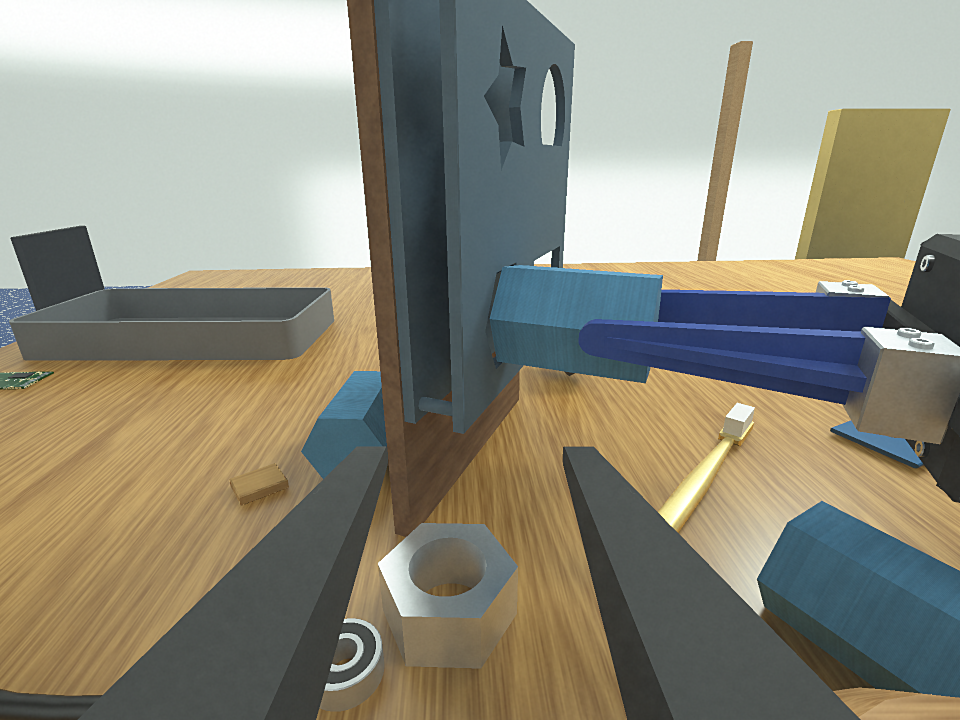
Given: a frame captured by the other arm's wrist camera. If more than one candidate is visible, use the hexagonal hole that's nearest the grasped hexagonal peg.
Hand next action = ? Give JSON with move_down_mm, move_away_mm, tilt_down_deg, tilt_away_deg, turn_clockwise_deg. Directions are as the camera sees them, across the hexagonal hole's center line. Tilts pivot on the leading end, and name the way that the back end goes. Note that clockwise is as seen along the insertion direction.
{"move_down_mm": 1.3, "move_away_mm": 2.3, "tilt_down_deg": 0, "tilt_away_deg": 0, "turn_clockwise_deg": -8}
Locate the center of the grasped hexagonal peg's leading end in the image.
(508, 312)
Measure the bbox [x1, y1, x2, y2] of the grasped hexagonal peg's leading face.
[490, 265, 524, 360]
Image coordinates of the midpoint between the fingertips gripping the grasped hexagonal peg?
(593, 317)
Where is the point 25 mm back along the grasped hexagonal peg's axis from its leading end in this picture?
(573, 319)
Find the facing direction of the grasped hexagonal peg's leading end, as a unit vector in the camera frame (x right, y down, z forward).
[-0.92, -0.14, 0.36]
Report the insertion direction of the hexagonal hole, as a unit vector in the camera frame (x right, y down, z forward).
[-0.92, -0.14, 0.36]
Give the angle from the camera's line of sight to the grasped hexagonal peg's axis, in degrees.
71°
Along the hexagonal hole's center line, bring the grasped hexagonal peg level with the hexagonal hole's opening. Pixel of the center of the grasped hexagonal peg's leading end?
(504, 311)
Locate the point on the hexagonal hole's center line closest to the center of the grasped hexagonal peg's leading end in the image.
(510, 315)
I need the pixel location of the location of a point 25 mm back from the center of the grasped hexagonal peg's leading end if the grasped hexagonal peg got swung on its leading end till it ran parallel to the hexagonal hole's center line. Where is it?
(573, 319)
